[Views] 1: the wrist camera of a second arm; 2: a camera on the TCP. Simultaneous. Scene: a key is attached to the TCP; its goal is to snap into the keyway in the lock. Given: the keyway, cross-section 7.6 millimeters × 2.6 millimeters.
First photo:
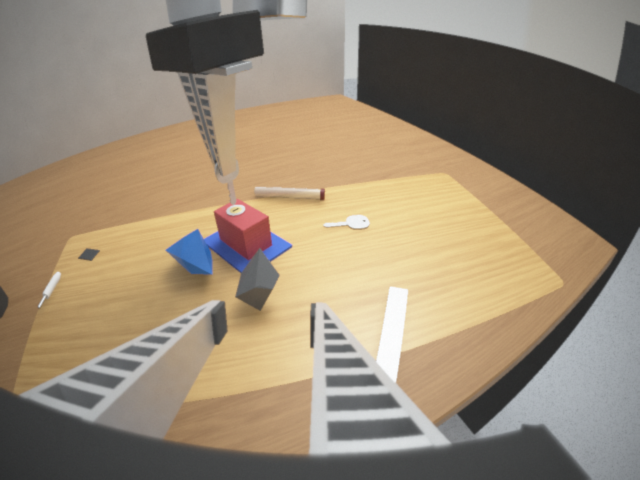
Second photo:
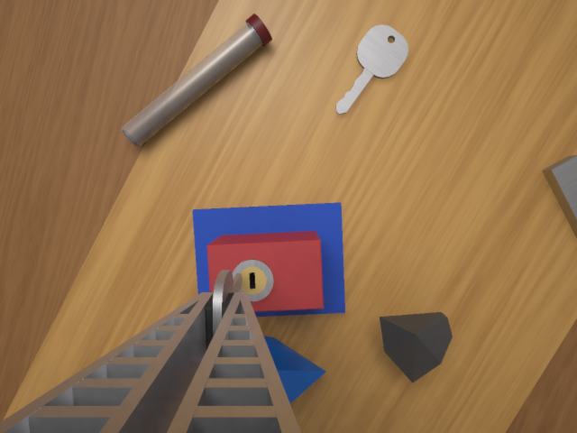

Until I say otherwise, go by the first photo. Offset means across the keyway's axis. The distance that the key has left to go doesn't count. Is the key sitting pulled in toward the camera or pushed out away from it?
Pushed out away from the camera, 5.4 mm.

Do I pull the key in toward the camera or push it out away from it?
Pull it in toward the camera, 5.4 mm.

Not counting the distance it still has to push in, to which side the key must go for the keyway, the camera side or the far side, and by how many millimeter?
To the camera side, 5.4 mm.

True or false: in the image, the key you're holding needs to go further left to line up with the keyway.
False

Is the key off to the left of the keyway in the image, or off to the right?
It's off to the left.

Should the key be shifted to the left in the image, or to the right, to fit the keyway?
It should be shifted to the right.
